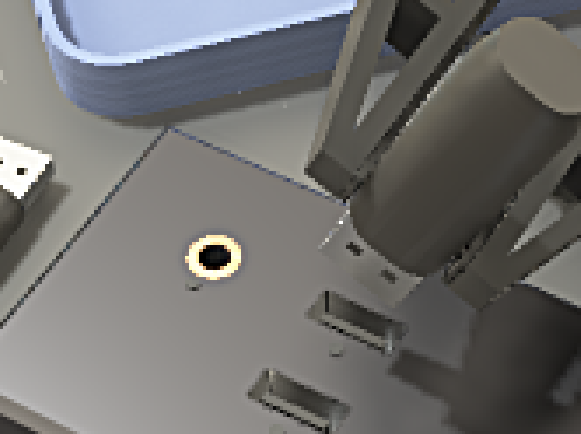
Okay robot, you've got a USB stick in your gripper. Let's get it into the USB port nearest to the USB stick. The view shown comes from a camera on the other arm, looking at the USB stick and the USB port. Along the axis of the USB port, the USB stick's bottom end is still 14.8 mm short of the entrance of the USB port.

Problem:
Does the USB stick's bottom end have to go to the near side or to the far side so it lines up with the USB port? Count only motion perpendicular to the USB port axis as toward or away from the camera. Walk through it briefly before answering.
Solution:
Tip at (364, 268), USB port at (356, 321)
Gap along the axis ≈ 14.8 mm
Pushed straight in, it lands at (367, 338)
Its miss has a component of 17.4 px to the near side
Scale that way ≈ 6.06 px/mm
Offset = 17.4 / 6.06 = 2.9 mm
So: far side
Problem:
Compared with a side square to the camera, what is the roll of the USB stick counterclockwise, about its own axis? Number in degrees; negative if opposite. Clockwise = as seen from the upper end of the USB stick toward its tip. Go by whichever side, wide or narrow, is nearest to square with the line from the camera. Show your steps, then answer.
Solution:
Across its tip, its midline runs from (326, 238) to (402, 297)
Square to the camera, that would run from (329, 235) to (399, 300)
So it's rolled about 5° counterclockwise
So: 5
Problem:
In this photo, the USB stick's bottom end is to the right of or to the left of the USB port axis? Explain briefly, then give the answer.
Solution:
Tip at (364, 268), USB port at (356, 321)
Gap along the axis ≈ 14.8 mm
Pushed straight in, it lands at (367, 338)
Its miss has a component of 10.0 px right
Scale that way ≈ 7.54 px/mm
Offset = 10.0 / 7.54 = 1.3 mm
So: right
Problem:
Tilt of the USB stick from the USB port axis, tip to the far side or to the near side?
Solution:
far side
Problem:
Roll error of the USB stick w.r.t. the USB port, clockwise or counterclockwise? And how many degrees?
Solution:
0°
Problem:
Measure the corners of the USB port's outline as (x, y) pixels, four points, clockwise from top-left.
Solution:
(325, 289), (407, 326), (388, 353), (306, 316)
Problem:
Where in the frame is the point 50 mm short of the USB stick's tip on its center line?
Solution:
(541, 72)
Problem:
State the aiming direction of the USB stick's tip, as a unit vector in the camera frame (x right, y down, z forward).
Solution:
[-0.39, 0.28, 0.88]
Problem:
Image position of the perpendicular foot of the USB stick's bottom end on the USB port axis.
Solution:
(353, 250)
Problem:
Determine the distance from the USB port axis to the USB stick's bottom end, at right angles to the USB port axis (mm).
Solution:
3.2 mm
